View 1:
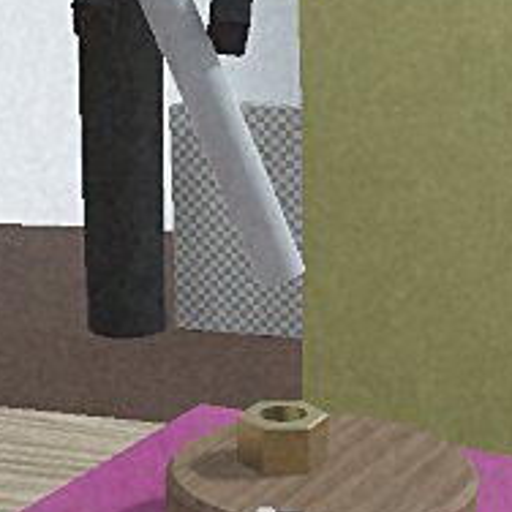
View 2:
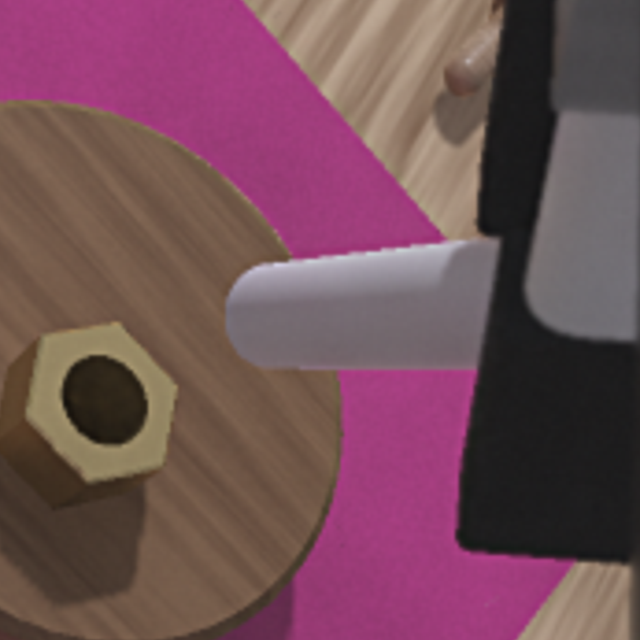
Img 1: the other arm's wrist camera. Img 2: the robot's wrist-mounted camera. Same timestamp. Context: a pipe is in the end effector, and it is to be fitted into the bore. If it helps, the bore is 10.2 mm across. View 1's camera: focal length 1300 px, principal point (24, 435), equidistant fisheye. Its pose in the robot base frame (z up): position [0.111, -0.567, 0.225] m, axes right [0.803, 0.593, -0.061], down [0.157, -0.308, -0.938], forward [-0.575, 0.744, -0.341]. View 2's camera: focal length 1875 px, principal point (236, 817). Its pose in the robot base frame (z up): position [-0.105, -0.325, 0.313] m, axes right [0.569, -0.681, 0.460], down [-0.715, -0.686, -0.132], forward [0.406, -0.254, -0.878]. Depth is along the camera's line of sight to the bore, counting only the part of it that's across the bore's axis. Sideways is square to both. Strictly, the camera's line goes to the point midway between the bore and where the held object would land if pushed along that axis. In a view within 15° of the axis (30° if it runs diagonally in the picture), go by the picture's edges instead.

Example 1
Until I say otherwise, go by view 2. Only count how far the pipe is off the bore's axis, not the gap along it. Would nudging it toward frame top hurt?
No
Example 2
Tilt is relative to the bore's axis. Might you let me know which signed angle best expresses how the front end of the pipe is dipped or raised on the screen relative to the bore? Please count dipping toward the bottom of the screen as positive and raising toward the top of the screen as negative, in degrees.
-12.3°
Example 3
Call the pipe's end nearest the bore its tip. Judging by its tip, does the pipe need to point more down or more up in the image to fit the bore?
down
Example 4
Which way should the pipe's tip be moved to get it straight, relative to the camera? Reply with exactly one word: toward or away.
toward
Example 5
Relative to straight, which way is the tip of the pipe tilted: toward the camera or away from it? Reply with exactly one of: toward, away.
away
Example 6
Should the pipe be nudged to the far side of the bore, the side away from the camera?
No
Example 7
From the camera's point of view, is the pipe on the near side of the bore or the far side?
The far side.
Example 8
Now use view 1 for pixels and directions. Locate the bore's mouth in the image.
(283, 413)
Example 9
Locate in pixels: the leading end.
(282, 277)
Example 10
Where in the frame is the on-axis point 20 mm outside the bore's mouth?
(283, 320)
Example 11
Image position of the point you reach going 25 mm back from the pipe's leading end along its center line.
(234, 160)
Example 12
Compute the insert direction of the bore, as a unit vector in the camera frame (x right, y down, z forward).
[0.06, 0.94, 0.34]
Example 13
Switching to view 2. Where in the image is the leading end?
(271, 316)
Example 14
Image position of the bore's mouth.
(105, 400)
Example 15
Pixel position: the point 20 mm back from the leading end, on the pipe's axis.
(364, 311)
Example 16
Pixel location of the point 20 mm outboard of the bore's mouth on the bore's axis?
(186, 334)
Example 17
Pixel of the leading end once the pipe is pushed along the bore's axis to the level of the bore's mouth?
(140, 417)
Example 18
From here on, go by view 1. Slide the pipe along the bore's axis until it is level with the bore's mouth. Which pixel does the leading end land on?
(282, 420)
